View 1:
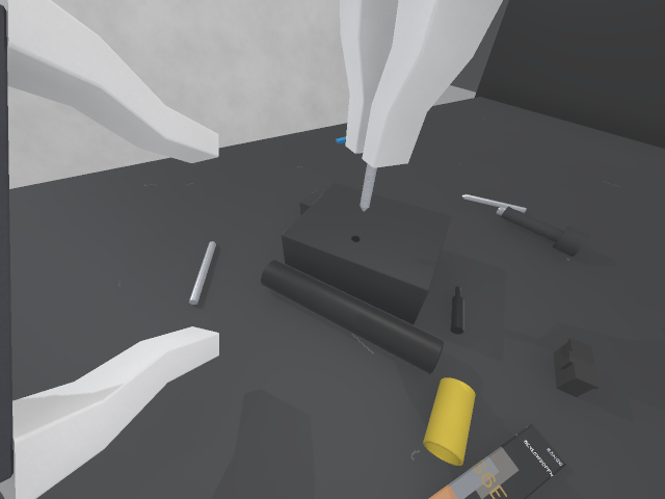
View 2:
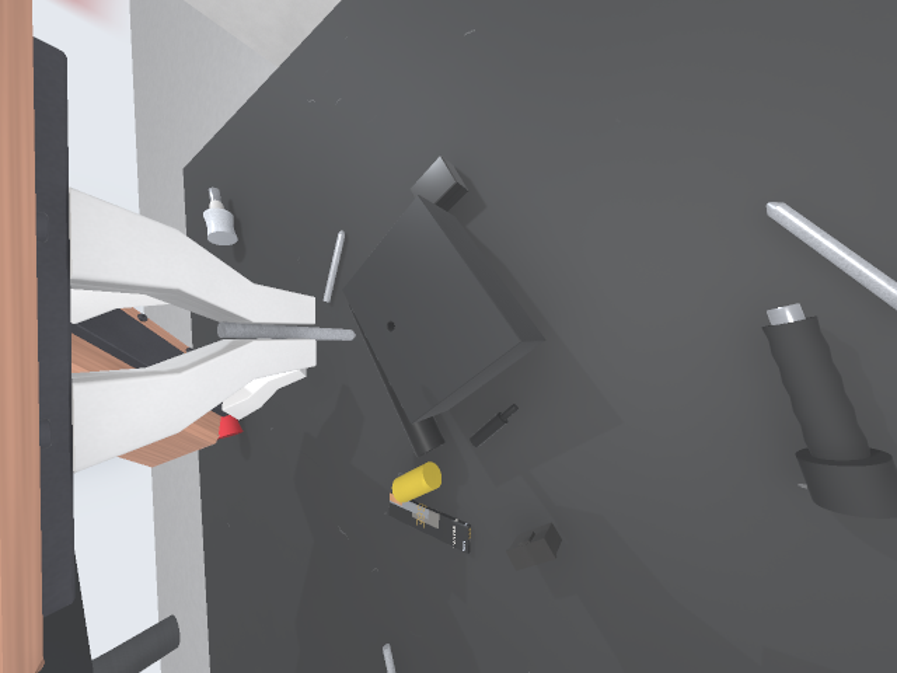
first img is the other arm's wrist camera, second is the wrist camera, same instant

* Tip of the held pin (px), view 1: (363, 210)
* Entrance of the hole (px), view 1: (355, 238)
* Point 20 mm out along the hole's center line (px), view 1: (359, 211)
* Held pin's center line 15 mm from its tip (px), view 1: (368, 184)
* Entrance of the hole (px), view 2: (390, 326)
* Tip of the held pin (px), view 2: (354, 335)
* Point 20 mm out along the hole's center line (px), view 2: (360, 325)
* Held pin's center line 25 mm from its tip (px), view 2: (307, 333)
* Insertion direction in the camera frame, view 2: [0.54, -0.01, 0.84]
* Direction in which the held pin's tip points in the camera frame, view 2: [0.47, 0.03, 0.88]
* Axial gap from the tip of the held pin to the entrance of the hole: 23.2 mm
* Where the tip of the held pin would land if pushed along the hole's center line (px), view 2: (390, 334)
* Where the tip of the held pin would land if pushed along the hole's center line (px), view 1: (359, 243)
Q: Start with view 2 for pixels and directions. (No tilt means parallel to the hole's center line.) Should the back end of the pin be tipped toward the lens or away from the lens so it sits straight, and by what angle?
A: Away from the lens, 4.7°
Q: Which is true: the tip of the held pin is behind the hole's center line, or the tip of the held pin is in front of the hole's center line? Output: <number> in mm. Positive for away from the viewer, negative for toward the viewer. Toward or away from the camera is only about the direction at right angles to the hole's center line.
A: 0.3
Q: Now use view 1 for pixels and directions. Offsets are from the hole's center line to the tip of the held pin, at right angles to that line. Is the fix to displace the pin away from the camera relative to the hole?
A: Yes
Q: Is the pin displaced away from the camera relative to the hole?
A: No
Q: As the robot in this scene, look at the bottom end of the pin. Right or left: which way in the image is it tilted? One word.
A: left
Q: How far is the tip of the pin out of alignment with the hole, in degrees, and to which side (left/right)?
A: 2.6 degrees, left
